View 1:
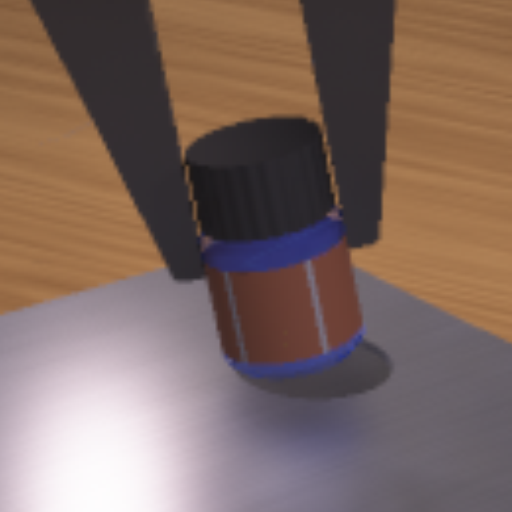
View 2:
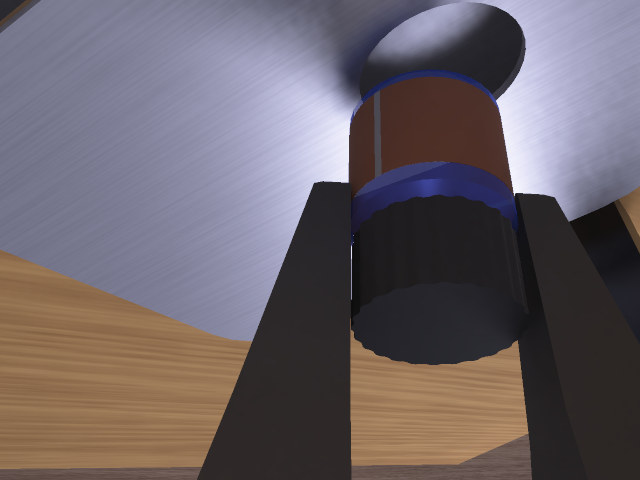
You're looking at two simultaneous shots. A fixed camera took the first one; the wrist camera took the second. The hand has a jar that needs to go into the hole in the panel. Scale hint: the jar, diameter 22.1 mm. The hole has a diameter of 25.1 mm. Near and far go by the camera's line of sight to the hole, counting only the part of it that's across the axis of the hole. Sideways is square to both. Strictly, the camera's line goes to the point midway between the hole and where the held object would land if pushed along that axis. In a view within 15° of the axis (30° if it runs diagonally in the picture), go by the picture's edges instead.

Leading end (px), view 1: (295, 353)
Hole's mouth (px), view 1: (312, 363)
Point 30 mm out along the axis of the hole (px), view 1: (318, 186)
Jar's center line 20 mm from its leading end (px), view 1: (271, 235)
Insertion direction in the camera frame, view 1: [-0.01, 0.92, 0.40]
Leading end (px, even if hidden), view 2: (423, 118)
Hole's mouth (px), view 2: (442, 73)
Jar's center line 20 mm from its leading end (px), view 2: (431, 224)
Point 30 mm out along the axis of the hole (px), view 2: (506, 242)
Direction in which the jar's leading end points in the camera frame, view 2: [0.03, -0.82, 0.58]
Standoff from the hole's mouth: 0.41 cm
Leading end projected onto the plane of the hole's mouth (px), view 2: (416, 98)
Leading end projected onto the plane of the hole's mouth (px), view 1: (295, 377)

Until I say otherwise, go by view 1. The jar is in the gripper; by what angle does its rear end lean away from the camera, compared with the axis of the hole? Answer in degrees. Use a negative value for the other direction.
1

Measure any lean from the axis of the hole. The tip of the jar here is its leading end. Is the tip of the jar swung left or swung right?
It's swung right.

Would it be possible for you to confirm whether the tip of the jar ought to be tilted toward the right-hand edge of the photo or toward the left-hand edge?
It ought to be tilted toward the left-hand edge.

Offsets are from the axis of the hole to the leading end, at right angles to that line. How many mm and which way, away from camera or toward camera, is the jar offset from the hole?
5.1 mm toward the camera.

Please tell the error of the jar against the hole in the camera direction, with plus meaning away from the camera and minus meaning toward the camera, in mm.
-5.1 mm

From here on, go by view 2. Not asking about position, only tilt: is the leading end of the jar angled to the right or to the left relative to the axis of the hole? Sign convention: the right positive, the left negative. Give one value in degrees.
10

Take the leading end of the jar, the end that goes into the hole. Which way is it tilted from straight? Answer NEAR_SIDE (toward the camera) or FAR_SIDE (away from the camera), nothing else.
FAR_SIDE

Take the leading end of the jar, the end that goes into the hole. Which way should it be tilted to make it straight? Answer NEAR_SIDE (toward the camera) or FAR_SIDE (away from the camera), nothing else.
NEAR_SIDE
